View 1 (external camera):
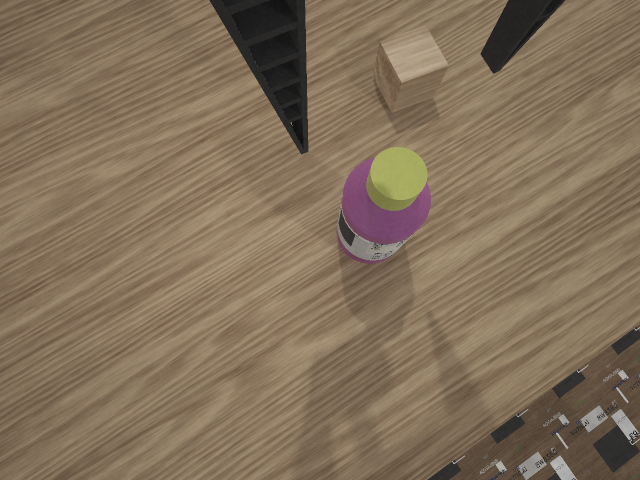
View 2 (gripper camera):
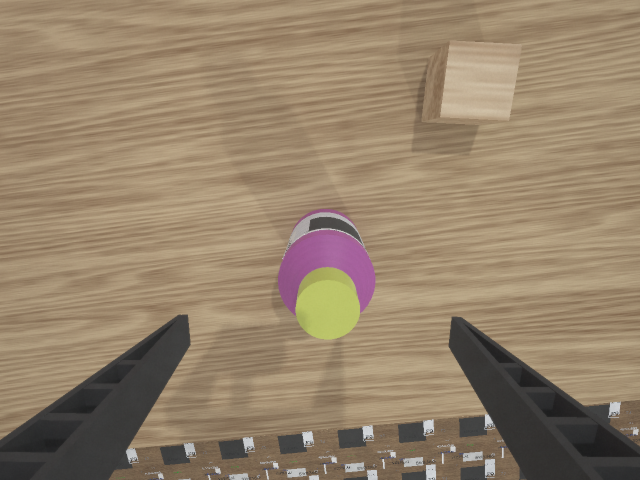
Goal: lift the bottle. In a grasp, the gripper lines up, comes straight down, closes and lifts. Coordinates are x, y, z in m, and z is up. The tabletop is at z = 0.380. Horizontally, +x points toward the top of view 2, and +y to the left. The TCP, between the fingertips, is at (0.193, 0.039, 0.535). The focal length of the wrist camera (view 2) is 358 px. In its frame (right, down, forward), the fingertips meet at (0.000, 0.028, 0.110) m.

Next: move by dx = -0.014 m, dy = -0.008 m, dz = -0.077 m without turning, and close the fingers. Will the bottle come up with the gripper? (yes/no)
yes

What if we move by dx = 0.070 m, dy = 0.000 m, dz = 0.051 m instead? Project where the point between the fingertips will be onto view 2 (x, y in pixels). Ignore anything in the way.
(317, 9)

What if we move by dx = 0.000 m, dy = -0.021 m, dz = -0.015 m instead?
(380, 309)

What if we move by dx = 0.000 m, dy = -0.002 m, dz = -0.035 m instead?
(324, 287)

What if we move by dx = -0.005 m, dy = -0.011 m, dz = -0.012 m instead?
(352, 325)
